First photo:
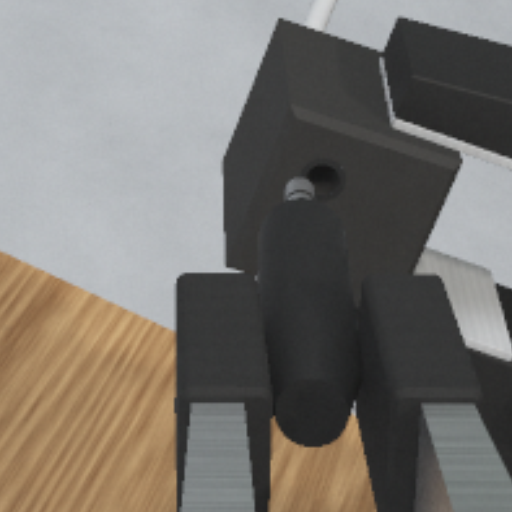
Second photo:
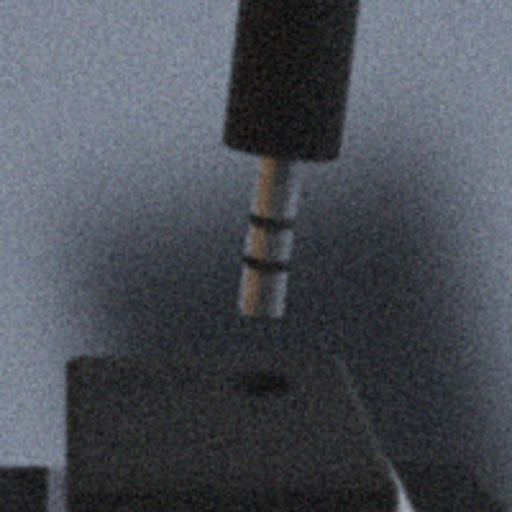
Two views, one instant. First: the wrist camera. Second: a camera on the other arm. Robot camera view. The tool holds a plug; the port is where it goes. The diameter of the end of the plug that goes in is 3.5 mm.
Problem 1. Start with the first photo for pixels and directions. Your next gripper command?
Tilt the plug's back end 7.9 degrees farther from the camera, pivoting on its leading end. Shift the plug 3 mm right and 2 mm farther from the camera. Then guide it straight in.
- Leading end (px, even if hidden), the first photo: [299, 190]
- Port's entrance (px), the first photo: [322, 179]
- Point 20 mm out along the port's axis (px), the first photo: [337, 272]
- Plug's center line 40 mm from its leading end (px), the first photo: [308, 361]
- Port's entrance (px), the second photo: [263, 384]
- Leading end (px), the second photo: [259, 316]
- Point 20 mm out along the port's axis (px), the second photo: [269, 144]
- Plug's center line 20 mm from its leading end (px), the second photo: [289, 75]
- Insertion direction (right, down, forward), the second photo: [0.01, 0.96, 0.26]
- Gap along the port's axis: 4 mm
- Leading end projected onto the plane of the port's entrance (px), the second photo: [258, 367]
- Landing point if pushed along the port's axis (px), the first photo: [297, 171]

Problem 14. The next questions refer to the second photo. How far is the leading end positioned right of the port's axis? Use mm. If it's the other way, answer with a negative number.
0

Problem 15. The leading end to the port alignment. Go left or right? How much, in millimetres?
0 mm

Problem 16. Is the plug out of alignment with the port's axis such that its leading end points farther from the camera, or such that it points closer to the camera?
Closer

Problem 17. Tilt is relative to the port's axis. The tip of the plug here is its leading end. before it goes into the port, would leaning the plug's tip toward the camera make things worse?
yes
